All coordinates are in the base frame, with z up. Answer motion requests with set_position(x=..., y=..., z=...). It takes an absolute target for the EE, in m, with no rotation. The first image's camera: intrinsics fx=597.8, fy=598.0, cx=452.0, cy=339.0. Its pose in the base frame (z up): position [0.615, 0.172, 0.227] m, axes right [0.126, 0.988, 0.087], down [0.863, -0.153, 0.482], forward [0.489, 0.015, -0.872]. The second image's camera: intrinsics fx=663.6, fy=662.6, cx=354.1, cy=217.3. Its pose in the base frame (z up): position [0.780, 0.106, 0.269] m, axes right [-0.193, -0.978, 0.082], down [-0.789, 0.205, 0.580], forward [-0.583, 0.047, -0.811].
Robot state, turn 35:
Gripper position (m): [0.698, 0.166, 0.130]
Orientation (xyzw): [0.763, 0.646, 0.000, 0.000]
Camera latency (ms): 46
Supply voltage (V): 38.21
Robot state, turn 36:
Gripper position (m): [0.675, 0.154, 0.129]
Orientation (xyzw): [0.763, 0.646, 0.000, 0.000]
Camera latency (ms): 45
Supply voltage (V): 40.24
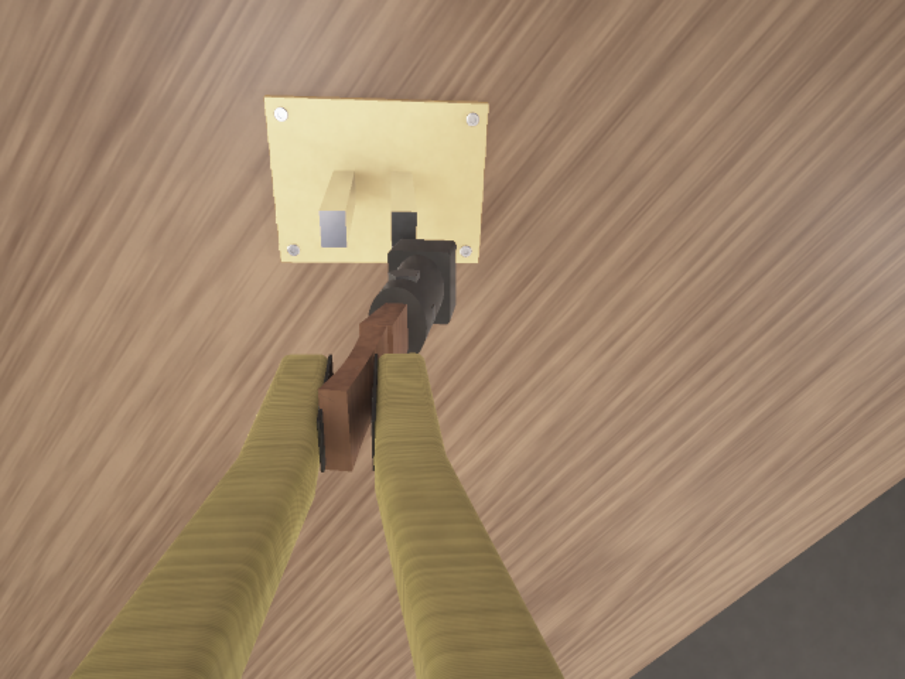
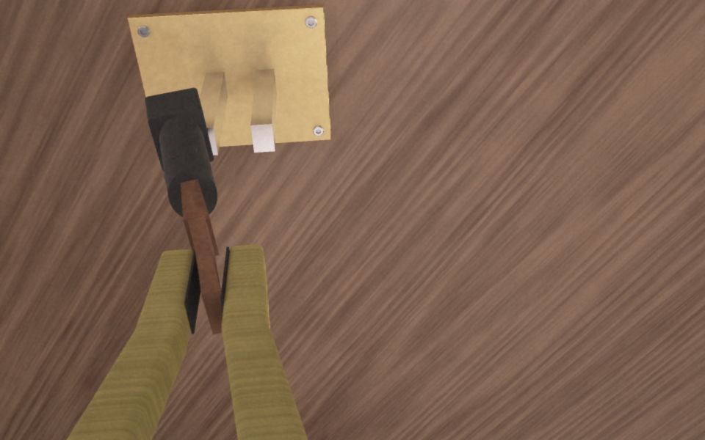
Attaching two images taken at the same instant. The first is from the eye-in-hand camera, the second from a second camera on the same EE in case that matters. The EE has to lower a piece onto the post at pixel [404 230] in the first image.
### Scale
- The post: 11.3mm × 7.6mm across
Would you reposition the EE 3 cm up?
set_position(x=0.675, y=0.154, z=0.159)
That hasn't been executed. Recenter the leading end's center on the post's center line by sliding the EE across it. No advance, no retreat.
set_position(x=0.662, y=0.149, z=0.129)
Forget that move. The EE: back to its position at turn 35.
set_position(x=0.698, y=0.166, z=0.130)
